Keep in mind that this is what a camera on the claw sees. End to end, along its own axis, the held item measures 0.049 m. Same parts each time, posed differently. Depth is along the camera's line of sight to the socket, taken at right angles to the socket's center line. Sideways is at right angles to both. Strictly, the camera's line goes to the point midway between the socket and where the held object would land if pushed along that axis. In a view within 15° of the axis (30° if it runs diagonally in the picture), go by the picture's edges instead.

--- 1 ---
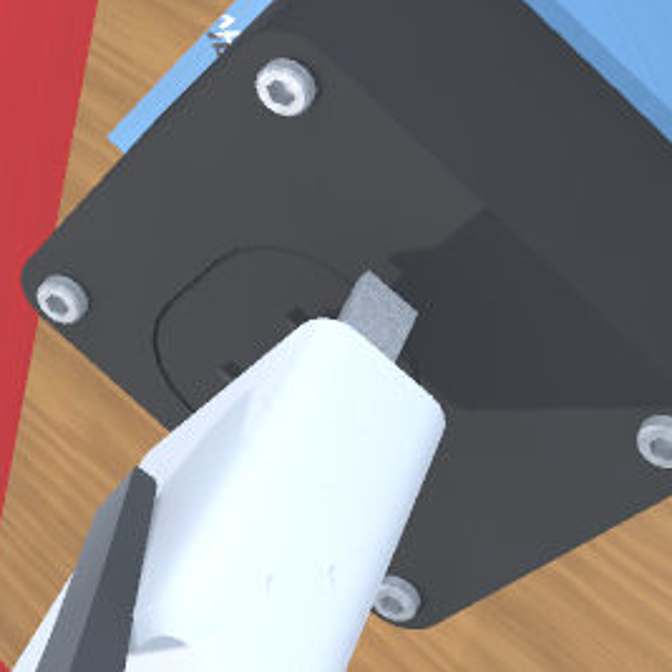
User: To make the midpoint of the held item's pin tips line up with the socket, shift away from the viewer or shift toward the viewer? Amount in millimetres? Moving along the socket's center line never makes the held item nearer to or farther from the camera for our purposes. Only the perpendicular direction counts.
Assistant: away, 13.2 mm

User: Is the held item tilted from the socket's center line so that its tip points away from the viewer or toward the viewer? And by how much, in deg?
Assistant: away, 3°

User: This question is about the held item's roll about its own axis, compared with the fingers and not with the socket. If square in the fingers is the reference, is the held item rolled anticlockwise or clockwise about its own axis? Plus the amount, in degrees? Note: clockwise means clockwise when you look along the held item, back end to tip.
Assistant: 0°

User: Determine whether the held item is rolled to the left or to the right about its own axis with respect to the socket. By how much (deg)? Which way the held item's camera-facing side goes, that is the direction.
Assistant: 0°

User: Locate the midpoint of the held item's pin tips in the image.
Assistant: [350, 324]

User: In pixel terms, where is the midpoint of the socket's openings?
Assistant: [281, 363]

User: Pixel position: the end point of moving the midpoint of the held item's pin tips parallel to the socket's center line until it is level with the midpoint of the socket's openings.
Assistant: [360, 308]

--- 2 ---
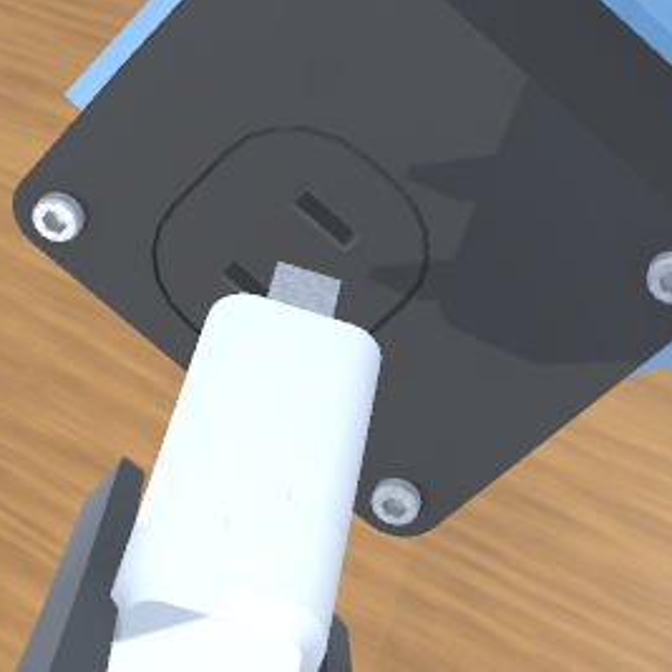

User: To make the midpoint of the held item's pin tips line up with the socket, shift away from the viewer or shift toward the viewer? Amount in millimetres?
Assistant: away, 2.6 mm

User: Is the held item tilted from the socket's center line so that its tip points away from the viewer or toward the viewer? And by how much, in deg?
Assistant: 0°

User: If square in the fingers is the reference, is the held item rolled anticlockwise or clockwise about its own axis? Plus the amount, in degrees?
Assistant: anticlockwise, 23°

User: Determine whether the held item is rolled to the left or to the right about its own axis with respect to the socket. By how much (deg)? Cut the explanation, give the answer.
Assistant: left, 23°

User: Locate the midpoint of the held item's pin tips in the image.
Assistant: [291, 324]

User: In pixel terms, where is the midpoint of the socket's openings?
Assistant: [288, 255]

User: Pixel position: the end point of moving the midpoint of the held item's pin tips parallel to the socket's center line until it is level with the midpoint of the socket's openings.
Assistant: [326, 252]
